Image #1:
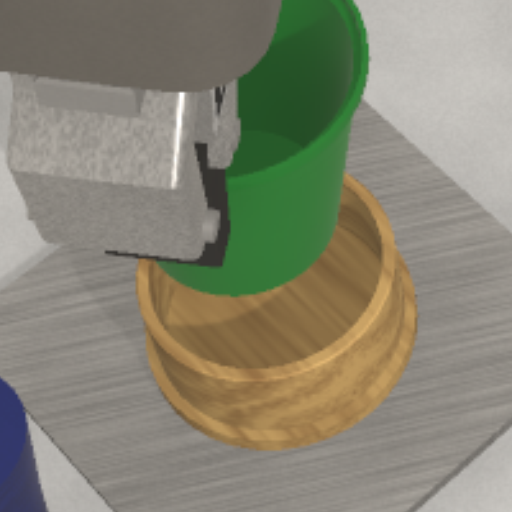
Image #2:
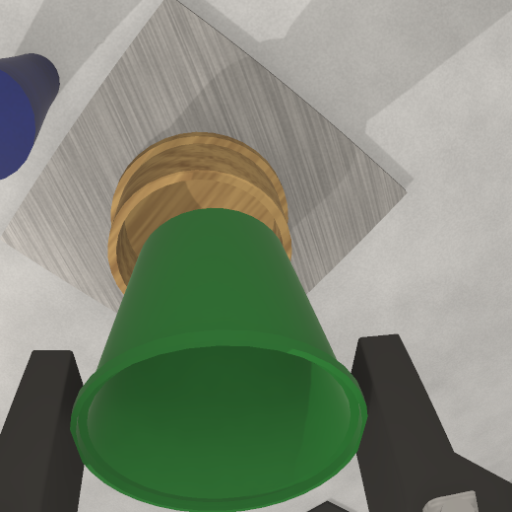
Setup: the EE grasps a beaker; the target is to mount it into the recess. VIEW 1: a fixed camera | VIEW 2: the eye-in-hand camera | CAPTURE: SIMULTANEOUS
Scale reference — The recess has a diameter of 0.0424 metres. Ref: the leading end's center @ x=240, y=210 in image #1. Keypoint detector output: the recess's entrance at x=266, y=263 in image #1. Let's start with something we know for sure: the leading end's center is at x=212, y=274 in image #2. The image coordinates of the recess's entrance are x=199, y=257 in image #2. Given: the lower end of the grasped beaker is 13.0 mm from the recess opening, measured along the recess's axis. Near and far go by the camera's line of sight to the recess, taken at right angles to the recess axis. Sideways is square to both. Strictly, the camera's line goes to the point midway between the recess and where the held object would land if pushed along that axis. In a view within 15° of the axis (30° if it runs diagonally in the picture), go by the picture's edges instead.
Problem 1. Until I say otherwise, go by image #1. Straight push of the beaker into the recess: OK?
Not yet. Tilt the beaker's tail end 4° left, pivoting on its leading end. Shift the beaker 4 mm closer to the camera. Then guide it straight in.
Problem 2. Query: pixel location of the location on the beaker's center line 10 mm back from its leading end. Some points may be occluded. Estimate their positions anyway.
x=235, y=179
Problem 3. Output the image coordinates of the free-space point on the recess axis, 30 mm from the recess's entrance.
x=240, y=173
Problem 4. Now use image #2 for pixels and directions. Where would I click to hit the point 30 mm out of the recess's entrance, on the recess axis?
x=200, y=333
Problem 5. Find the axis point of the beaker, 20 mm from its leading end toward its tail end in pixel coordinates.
x=215, y=334
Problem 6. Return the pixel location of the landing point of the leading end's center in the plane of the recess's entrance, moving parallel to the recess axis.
x=211, y=245
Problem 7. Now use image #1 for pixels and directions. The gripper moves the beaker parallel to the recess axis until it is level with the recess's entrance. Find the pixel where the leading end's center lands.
x=251, y=247
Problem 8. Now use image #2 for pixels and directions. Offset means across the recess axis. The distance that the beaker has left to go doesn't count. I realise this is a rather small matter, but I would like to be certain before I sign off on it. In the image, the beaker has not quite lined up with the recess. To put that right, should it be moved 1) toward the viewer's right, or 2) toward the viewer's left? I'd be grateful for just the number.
2
